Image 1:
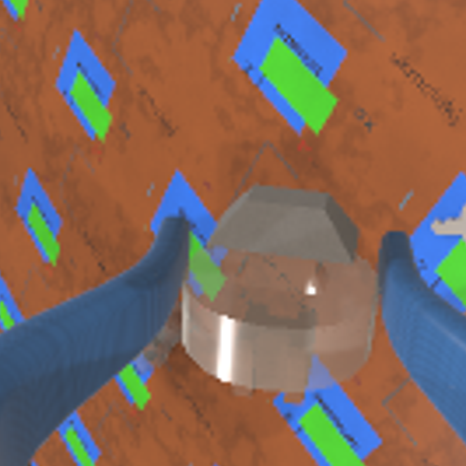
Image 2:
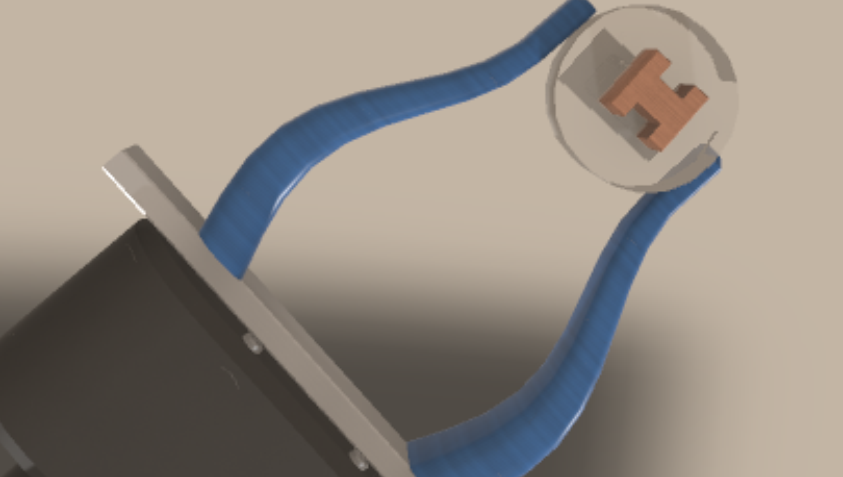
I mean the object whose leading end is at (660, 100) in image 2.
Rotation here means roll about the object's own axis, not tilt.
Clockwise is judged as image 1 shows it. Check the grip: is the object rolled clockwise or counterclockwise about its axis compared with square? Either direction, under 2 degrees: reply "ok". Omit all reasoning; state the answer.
clockwise

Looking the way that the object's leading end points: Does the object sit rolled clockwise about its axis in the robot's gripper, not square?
yes

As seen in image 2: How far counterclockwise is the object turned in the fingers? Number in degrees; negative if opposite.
7
